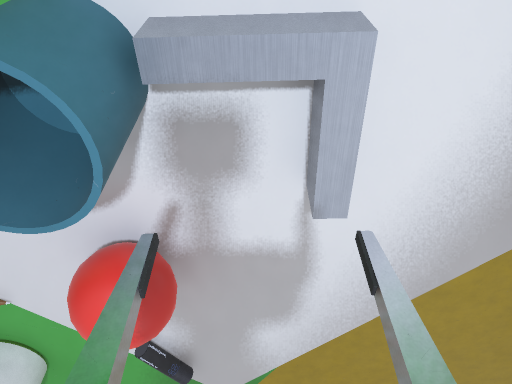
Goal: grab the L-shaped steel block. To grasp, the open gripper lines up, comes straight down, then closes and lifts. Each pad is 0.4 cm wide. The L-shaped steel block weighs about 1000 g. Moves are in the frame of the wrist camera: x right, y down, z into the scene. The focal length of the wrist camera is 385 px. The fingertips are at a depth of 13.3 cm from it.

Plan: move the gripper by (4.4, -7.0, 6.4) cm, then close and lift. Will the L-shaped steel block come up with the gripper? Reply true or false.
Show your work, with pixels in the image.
Open fingertips: (276, 85) and (409, 83)
Their height above the table: 1.3 cm
Way in: clear.
The fingers overlap it by 2.0 cm from their tips.
Width at the pads: 2.0 cm
Once gripped, the pads press on it head-on.
Weight: about 1000 g
Center of mass: (293, 93), 2.2 cm horizontally from the middle of where it's gripped
The pads can hold that.
Answer: true

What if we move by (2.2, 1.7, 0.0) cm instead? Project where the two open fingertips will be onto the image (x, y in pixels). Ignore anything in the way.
(222, 286) and (419, 284)

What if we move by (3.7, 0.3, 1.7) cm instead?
(265, 239) and (440, 237)

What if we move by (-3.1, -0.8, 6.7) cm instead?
(130, 206) and (261, 204)

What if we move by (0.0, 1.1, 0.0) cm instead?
(158, 270) and (355, 267)

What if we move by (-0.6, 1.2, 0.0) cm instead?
(141, 270) and (339, 267)

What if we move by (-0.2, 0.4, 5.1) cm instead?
(180, 232) and (323, 230)

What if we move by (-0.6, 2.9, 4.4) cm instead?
(170, 289) and (318, 287)
